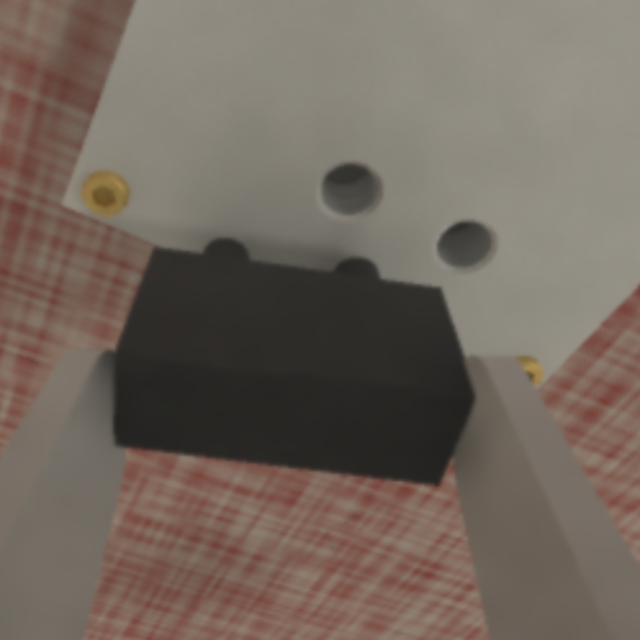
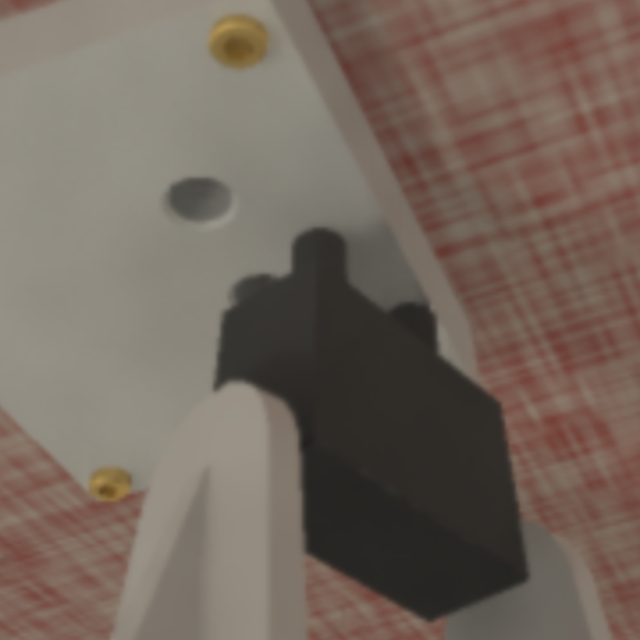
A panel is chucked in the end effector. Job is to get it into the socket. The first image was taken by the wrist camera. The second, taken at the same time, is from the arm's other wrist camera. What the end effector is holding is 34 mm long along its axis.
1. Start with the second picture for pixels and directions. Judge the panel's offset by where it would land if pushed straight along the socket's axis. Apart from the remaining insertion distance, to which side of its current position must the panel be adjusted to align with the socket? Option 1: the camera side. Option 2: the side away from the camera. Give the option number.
1

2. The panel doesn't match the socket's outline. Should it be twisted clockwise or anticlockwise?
clockwise

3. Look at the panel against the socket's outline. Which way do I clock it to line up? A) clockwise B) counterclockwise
A

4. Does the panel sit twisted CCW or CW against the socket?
It sits twisted 17.8° CCW.

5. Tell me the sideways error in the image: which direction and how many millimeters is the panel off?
Right, 18.9 mm

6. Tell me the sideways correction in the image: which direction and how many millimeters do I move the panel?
Left, 18.9 mm

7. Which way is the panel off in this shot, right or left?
It's off to the right.

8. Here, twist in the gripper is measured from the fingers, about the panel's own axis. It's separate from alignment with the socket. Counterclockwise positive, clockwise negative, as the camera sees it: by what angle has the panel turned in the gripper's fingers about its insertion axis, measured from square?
-8.7°

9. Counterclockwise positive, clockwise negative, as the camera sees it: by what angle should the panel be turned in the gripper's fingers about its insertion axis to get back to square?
8.7°
